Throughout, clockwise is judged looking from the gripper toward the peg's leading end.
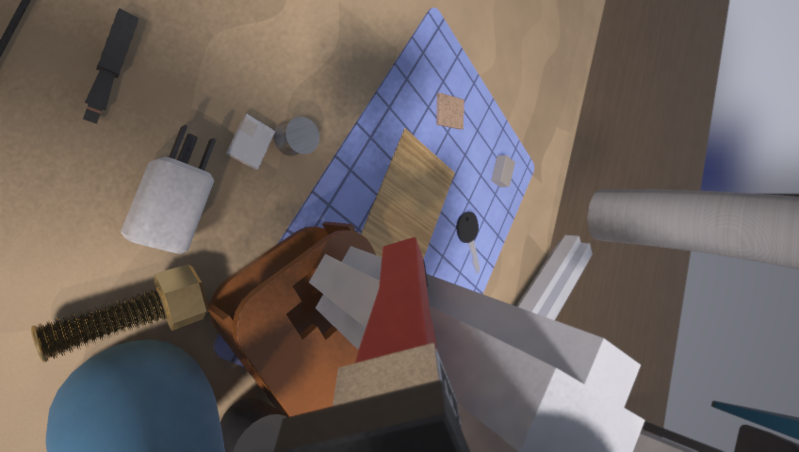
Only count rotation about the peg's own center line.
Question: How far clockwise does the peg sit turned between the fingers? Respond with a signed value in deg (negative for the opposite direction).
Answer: -30
